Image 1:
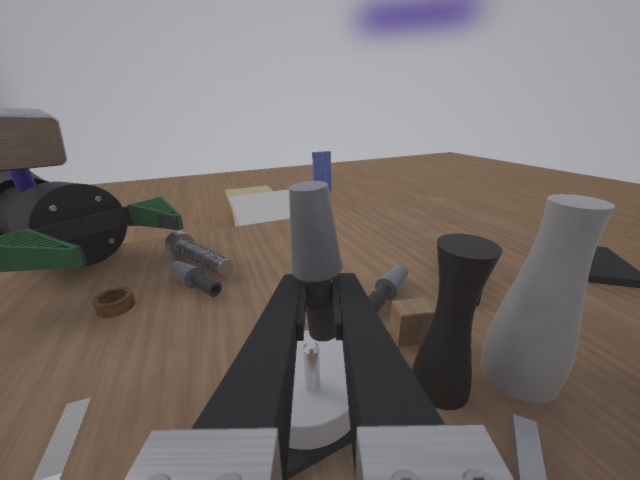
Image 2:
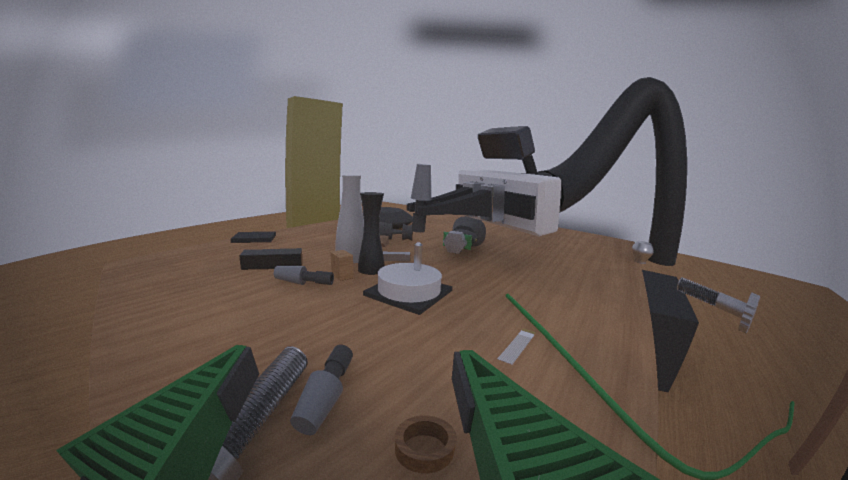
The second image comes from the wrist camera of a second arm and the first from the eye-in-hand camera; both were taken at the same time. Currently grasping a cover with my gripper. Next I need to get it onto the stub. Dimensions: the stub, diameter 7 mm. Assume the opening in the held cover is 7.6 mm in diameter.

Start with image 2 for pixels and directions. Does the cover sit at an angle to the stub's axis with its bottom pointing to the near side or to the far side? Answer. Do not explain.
Far side
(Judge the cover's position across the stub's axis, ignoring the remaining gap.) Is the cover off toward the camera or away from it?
away
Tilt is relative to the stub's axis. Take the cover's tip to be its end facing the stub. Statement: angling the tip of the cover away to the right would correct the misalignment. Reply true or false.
true
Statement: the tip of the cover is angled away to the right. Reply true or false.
false
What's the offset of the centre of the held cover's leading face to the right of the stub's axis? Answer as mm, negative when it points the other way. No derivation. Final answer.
-0.8
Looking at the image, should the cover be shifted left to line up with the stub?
No
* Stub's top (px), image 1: (311, 345)
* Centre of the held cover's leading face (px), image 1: (323, 331)
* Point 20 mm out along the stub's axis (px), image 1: (309, 306)
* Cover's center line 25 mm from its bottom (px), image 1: (318, 278)
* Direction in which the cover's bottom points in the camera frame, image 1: [0.09, 0.91, 0.41]
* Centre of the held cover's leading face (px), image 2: (418, 230)
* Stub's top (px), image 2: (418, 243)
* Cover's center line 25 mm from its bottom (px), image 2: (420, 203)
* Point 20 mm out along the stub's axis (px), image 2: (419, 220)
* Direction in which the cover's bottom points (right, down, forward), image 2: [-0.08, 0.96, 0.29]
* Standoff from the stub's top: 9.7 mm
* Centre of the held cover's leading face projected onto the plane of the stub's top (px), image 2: (417, 241)
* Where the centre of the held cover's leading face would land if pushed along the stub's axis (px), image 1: (324, 349)
